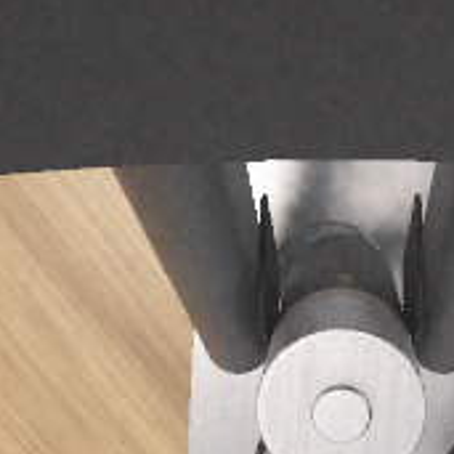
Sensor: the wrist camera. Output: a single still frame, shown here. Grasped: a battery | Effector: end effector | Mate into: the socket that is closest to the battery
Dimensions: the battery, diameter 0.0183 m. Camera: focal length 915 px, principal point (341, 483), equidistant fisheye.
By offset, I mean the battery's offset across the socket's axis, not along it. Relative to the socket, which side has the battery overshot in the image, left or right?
Right
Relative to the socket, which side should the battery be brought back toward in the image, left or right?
Left
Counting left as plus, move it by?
2 mm
